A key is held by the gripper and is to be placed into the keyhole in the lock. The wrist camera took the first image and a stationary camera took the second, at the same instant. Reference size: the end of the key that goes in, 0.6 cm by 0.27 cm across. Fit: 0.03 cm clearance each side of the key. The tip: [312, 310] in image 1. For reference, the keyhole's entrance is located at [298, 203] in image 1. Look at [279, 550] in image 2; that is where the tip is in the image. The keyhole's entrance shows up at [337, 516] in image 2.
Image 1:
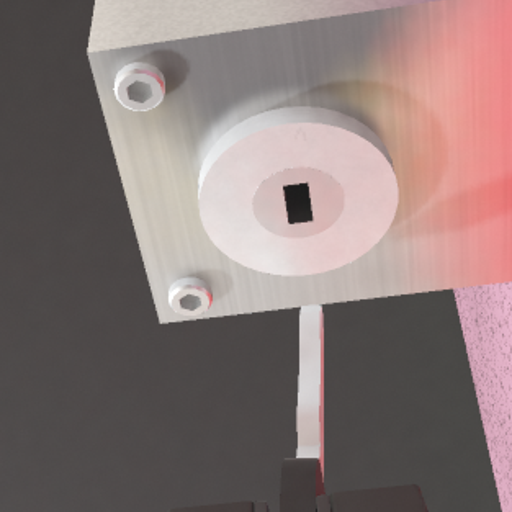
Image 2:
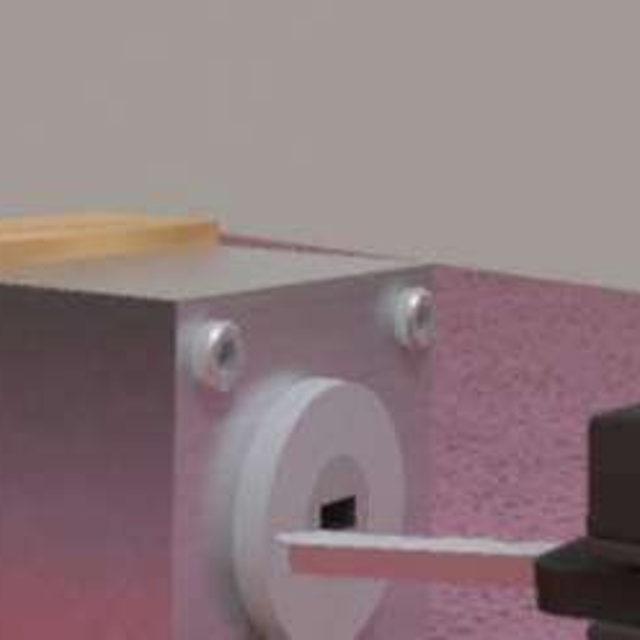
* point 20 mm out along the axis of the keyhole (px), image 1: [312, 315]
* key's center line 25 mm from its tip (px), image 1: [309, 467]
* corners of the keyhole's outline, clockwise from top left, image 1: [282, 185], [308, 182], [313, 221], [288, 224]
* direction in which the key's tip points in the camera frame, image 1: [0.11, -0.59, 0.80]
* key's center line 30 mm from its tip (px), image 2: [582, 566]
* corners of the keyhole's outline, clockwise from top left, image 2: [319, 504], [355, 493], [355, 527], [319, 539]
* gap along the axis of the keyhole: 0.37 cm
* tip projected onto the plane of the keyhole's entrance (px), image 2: [246, 544]
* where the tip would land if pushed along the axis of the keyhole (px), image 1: [309, 290]

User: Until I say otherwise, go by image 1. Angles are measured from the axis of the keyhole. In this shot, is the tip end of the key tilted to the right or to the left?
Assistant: It's tilted to the right.

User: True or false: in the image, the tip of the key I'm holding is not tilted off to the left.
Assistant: True

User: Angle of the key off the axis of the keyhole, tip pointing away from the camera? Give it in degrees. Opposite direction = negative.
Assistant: -0.1

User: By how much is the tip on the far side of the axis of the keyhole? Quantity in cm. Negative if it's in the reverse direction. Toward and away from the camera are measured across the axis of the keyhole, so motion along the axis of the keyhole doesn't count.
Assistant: 1.61

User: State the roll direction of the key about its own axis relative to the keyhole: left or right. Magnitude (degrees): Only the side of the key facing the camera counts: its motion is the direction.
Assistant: 0.0 deg

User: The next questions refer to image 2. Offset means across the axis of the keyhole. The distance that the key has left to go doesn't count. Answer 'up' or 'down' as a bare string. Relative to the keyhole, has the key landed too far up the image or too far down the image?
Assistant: down
